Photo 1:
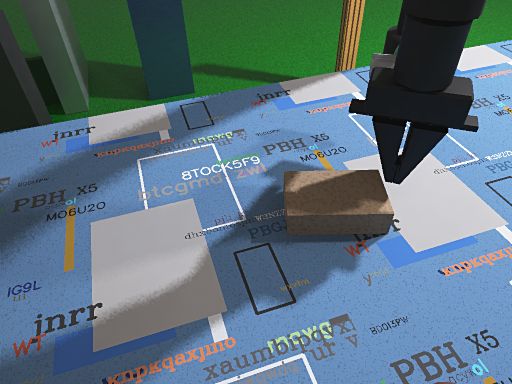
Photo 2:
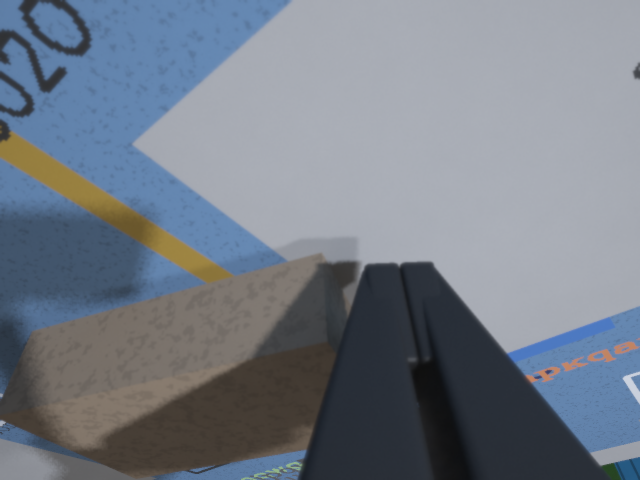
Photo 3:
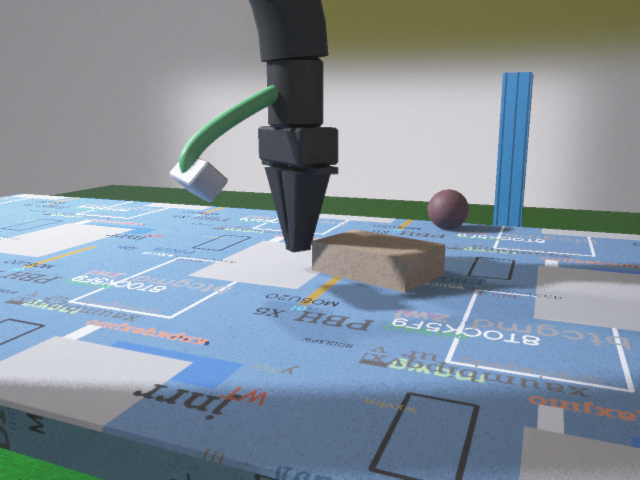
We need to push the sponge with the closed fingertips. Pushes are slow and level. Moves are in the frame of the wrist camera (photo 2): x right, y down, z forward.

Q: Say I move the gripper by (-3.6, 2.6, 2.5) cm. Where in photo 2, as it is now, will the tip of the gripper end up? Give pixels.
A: (259, 365)

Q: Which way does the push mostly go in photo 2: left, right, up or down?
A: left

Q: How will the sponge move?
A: It slides along with almost no turn.

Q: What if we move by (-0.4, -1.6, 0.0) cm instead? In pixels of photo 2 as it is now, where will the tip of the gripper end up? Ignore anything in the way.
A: (378, 222)

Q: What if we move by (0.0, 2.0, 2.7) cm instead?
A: (379, 343)

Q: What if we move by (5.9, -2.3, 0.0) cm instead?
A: (637, 191)
